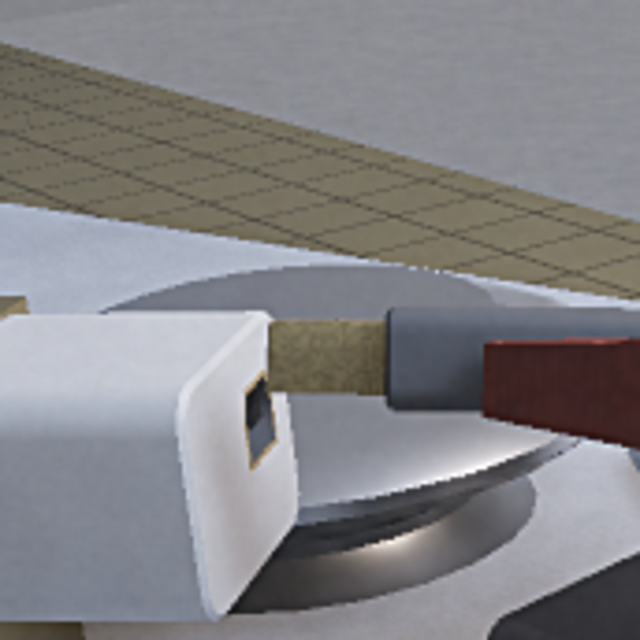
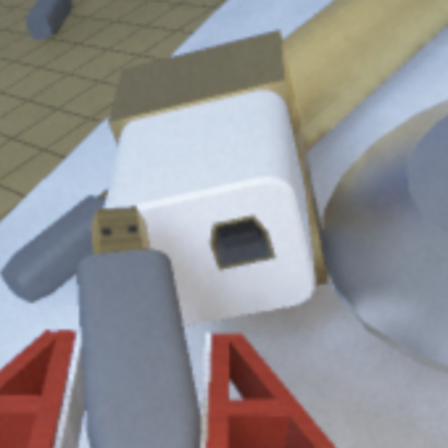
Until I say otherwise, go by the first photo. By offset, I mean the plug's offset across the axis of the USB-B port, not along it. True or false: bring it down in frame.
True
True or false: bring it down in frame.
True
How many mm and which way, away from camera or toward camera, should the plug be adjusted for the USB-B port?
18 mm away from the camera.
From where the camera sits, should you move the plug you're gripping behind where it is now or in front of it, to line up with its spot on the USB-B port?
Behind
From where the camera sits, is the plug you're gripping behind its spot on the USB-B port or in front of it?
In front
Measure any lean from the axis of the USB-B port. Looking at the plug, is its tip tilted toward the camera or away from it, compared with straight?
toward
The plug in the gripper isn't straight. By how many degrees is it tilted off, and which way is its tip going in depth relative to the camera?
11°, tip toward the camera
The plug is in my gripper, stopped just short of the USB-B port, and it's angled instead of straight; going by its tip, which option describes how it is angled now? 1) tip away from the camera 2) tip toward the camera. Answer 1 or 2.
2
